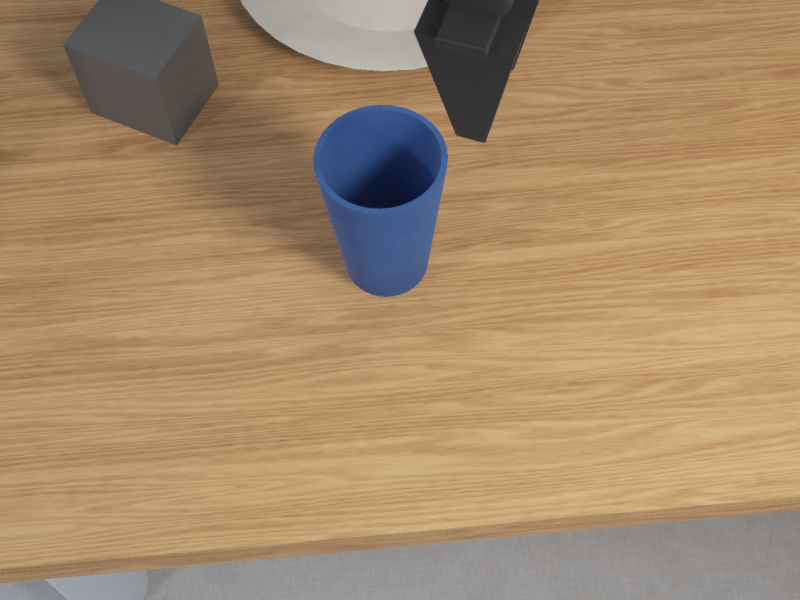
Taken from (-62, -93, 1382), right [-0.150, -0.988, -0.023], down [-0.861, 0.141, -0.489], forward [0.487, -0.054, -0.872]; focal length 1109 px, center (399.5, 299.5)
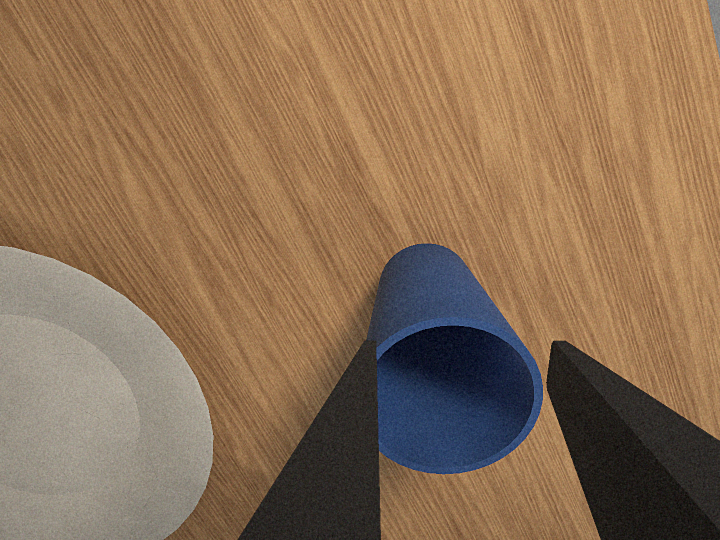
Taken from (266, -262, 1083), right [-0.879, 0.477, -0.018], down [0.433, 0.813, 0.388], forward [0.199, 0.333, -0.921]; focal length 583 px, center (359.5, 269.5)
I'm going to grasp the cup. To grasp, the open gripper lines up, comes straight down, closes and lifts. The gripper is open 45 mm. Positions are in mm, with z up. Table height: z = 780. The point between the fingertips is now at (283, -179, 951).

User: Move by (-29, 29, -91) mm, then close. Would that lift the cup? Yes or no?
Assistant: No
